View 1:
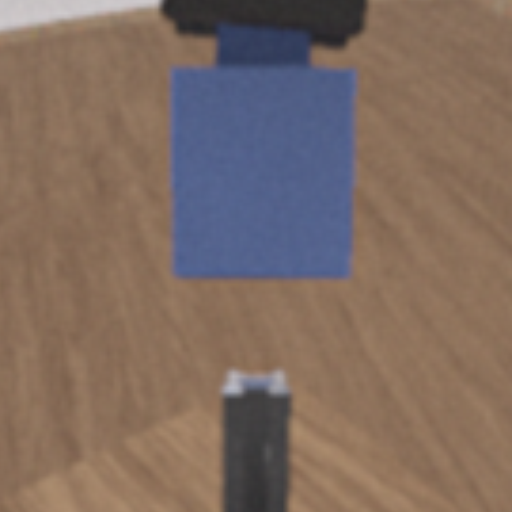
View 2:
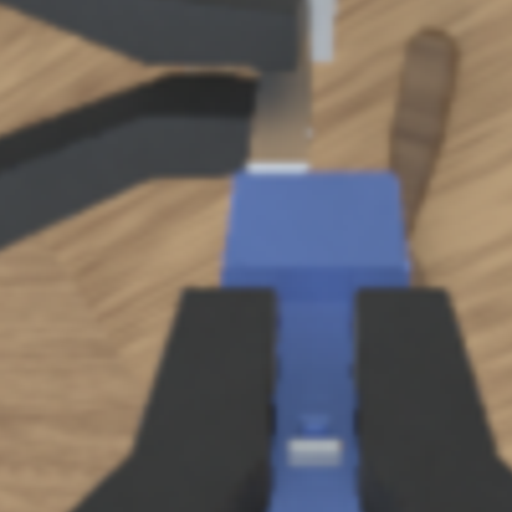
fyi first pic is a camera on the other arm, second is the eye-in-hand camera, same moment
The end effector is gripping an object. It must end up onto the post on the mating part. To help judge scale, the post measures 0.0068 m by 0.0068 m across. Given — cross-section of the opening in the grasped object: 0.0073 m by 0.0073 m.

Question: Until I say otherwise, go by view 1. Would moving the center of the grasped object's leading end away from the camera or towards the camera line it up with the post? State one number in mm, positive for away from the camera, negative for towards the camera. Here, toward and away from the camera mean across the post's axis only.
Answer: -4.0
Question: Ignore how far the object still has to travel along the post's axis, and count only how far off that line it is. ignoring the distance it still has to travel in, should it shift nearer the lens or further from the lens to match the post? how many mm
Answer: nearer the lens, 4.0 mm
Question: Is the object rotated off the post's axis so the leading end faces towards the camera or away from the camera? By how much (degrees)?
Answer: 0 degrees
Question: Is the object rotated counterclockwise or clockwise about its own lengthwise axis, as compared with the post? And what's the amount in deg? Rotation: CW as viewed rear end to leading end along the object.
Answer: 0 degrees
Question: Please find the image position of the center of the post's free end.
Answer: [256, 376]
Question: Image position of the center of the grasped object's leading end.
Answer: [261, 266]
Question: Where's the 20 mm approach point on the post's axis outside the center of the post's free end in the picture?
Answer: [258, 173]
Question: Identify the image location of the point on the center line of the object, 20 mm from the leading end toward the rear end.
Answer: [262, 66]
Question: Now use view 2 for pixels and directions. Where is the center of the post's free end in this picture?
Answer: [279, 193]
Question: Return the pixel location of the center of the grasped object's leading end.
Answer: [315, 242]
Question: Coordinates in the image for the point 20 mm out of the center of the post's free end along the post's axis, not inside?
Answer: [274, 285]
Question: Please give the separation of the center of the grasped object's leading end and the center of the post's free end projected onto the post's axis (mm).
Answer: 10.5 mm
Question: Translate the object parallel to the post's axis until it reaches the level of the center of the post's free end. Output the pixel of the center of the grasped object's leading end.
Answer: [315, 197]
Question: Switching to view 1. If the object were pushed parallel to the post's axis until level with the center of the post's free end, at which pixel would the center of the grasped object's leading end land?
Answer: [260, 367]
